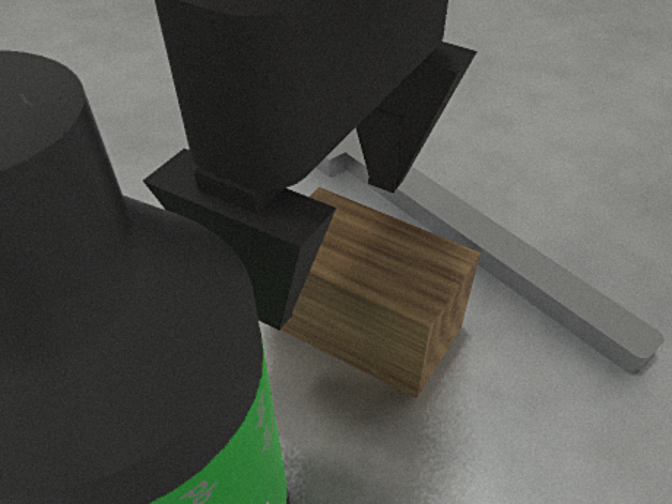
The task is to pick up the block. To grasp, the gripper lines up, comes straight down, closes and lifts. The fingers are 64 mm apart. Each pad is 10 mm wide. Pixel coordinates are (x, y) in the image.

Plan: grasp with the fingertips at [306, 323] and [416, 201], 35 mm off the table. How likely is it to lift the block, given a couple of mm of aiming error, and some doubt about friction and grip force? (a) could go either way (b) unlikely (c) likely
a
